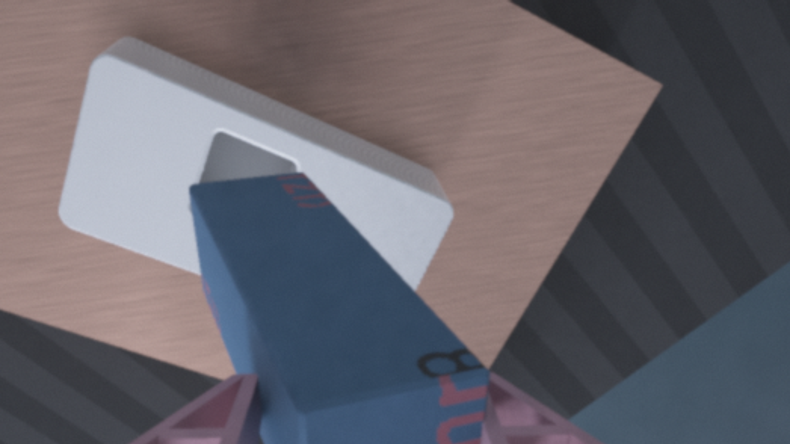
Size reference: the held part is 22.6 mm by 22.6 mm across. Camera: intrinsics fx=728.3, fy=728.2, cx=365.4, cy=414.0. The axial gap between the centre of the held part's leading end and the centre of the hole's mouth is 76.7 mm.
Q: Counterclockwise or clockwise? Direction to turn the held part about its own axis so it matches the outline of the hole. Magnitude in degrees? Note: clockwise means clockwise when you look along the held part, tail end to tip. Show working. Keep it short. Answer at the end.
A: Across its tip, its midline runs from [199, 241] to [304, 227]
Matched to the hole, that would run from [201, 218] to [301, 248]
So it's rolled about 25° counterclockwise
Final answer: Clockwise, 25 deg
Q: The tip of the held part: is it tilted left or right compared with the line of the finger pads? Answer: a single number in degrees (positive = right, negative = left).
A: -19
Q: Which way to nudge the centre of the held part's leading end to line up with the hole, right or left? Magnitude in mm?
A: Left, 3.6 mm
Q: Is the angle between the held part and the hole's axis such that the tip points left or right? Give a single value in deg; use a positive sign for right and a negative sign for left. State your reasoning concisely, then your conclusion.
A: Tip at [253, 234]
50 mm back along its center line: [328, 357]
If it were straight, that would be at [238, 363]
The difference has a component of 88.4 px right
At about 7.03 px/mm, that's 88.4 / 7.03 = 12.6 mm
Its tail end leans asin(12.6 / 50) = 15° that way, so its tip points left
Final answer: -15
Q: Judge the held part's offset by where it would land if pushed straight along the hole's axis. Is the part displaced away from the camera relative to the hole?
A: No
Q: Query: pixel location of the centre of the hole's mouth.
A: [244, 188]
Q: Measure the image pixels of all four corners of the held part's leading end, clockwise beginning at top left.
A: [191, 186], [302, 174], [307, 275], [206, 291]
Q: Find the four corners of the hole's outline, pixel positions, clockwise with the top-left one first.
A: [215, 129], [299, 164], [269, 241], [189, 210]
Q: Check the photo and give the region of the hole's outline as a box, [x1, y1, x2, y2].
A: [189, 129, 299, 241]
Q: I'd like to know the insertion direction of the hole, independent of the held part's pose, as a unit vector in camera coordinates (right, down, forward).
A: [-0.09, -0.57, 0.82]
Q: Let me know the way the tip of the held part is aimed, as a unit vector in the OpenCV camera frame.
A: [-0.34, -0.55, 0.77]
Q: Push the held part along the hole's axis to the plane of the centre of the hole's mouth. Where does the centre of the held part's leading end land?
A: [264, 135]
